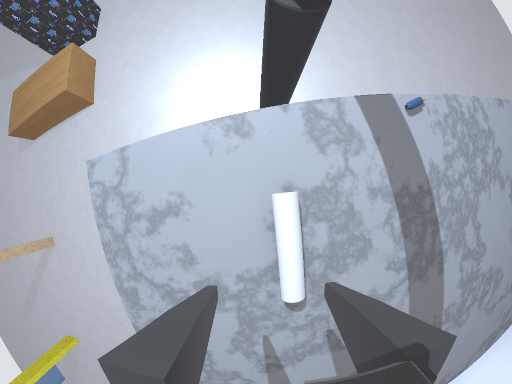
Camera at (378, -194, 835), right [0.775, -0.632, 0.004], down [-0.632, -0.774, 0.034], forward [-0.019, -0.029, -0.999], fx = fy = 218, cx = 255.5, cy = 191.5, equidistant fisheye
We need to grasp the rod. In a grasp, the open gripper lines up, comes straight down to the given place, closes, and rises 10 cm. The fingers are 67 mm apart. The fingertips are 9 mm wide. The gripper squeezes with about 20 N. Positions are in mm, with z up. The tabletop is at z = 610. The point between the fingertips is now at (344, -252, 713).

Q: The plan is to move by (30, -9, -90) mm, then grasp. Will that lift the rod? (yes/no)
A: yes

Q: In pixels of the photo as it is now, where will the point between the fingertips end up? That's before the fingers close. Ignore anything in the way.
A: (294, 238)

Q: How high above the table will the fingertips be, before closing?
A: 14 mm
